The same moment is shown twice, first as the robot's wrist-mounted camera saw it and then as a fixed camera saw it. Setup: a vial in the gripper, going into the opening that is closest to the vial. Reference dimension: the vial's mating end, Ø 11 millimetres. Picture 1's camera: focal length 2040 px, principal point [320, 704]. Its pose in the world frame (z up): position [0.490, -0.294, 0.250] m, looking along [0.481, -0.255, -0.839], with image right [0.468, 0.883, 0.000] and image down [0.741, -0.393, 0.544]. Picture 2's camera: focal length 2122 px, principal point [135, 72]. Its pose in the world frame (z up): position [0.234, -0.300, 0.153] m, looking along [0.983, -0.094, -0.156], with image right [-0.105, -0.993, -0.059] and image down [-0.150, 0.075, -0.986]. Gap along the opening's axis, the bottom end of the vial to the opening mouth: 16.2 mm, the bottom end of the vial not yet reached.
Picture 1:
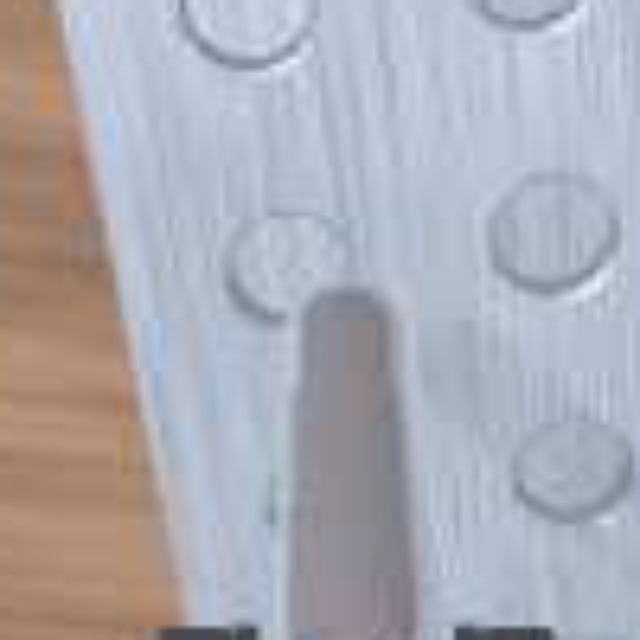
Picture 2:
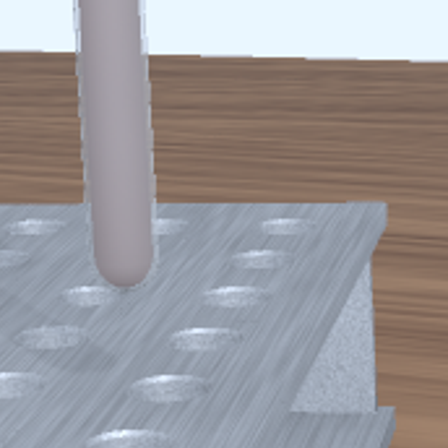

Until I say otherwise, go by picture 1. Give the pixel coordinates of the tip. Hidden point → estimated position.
[343, 313]

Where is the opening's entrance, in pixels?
[290, 275]

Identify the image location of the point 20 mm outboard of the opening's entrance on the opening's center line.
[287, 353]

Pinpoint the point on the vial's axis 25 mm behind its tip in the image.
[346, 428]

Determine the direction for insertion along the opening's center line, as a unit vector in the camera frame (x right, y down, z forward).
[0.00, -0.54, 0.84]

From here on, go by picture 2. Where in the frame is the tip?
[125, 291]

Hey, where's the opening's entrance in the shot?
[169, 388]

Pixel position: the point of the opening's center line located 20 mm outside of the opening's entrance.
[161, 265]

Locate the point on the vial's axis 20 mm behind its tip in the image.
[118, 166]

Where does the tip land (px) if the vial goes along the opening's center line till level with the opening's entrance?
[132, 391]

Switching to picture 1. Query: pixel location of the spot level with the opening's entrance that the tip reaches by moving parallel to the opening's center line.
[342, 251]

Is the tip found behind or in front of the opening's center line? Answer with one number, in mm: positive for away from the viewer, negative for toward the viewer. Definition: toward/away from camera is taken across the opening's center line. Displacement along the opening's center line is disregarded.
-3

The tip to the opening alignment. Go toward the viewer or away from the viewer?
Away

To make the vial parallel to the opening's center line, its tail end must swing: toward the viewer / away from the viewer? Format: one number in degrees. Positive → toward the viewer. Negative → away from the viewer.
0

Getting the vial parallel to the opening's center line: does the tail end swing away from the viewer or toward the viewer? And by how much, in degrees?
0°
